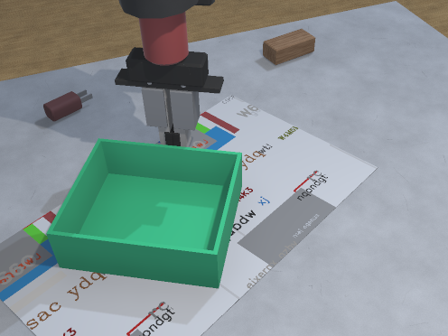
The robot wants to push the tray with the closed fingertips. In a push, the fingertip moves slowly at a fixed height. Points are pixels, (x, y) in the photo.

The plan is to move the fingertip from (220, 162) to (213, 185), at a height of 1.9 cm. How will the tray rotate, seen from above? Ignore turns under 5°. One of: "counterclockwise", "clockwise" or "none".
clockwise
